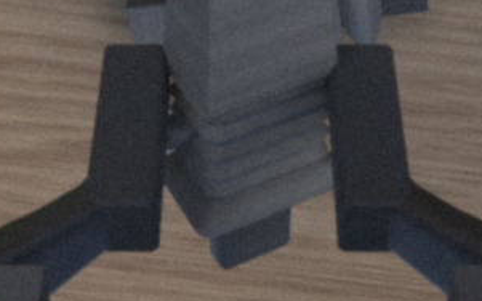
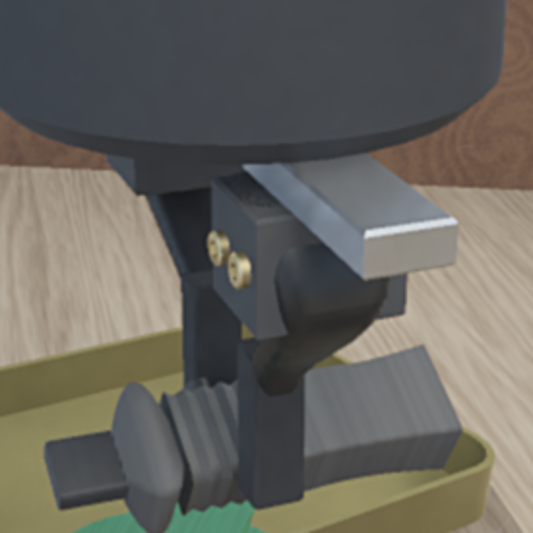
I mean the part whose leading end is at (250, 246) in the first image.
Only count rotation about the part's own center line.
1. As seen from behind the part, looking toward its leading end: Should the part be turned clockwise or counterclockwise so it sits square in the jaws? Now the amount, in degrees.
clockwise, 28°
